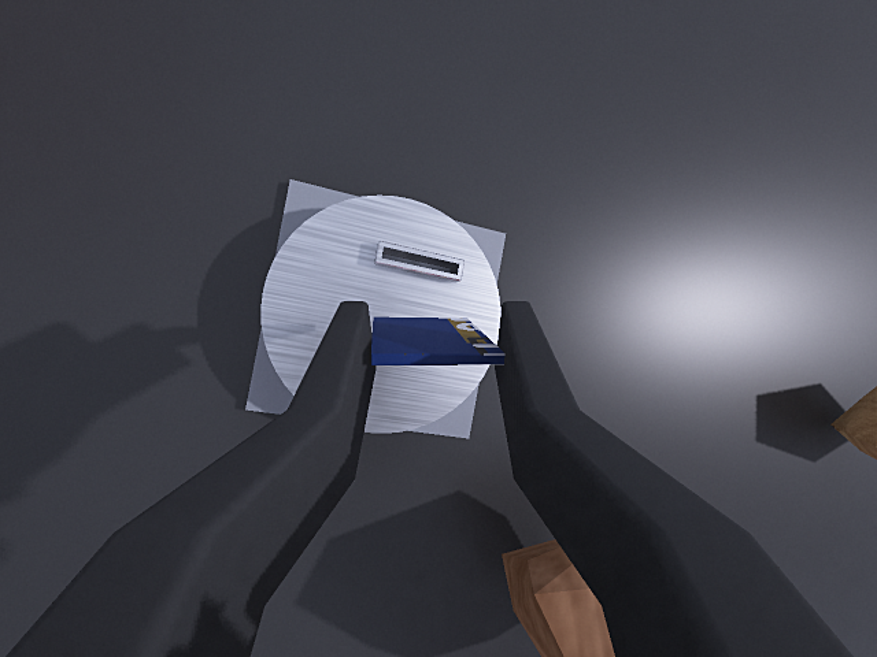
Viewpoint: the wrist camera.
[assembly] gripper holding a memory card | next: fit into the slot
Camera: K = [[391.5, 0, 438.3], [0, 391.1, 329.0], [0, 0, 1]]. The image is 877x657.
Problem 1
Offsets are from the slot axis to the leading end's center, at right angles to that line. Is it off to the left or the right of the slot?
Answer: left
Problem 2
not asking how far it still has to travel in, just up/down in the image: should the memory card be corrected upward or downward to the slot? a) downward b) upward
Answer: b
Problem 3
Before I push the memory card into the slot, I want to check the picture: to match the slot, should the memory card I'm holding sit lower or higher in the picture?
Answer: higher
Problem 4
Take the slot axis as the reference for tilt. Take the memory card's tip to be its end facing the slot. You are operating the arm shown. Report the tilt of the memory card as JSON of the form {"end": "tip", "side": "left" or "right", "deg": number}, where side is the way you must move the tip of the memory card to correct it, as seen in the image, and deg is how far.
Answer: {"end": "tip", "side": "left", "deg": 3}
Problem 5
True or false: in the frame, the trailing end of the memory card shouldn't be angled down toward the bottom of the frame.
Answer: True
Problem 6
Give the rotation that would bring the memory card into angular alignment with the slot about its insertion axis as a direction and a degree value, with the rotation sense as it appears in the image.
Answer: clockwise 10 deg
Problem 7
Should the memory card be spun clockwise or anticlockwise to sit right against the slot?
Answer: clockwise
